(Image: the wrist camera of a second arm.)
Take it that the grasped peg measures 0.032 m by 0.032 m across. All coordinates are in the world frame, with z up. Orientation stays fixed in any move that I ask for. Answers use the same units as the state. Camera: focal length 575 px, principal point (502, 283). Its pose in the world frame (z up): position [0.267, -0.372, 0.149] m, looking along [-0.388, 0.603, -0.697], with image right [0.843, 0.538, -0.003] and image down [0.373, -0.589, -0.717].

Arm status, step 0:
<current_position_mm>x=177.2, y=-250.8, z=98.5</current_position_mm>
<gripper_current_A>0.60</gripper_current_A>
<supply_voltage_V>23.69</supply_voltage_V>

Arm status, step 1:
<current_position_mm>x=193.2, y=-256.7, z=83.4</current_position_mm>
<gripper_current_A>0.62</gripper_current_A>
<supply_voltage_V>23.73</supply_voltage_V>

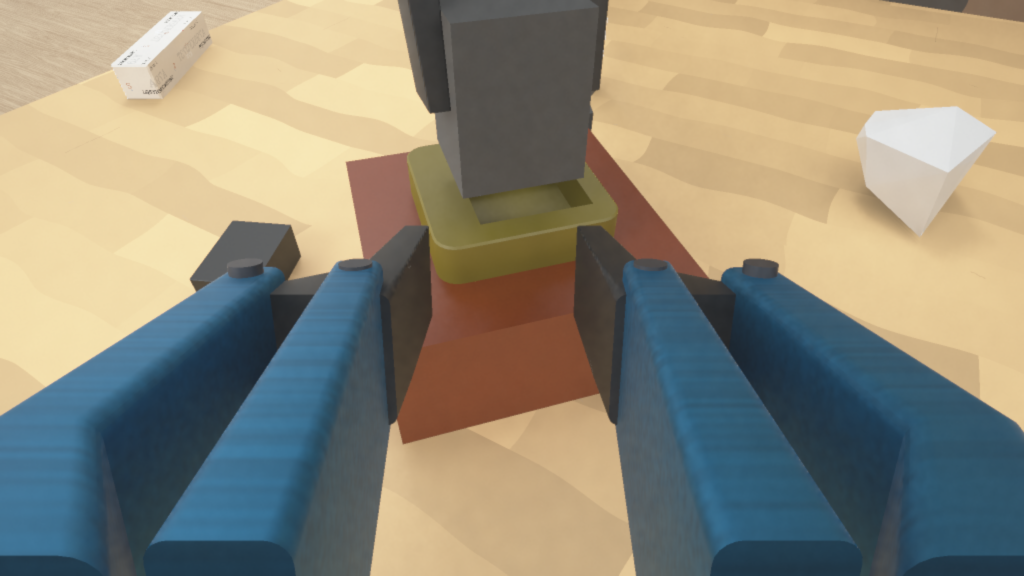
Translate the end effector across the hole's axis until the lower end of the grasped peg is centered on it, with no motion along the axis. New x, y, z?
x=193.7, y=-250.3, z=83.4

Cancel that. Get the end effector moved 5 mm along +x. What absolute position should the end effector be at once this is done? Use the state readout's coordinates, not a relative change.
x=198.2, y=-256.7, z=83.4

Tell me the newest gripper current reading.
0.62 A

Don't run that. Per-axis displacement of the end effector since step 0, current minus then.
x=16.0, y=-5.9, z=-15.1
